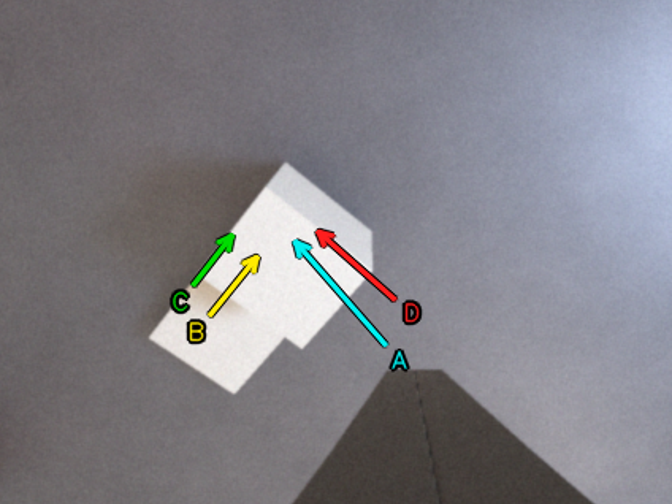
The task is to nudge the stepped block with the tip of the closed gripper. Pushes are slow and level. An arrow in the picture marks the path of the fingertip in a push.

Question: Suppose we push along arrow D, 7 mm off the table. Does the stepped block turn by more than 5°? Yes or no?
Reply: Yes
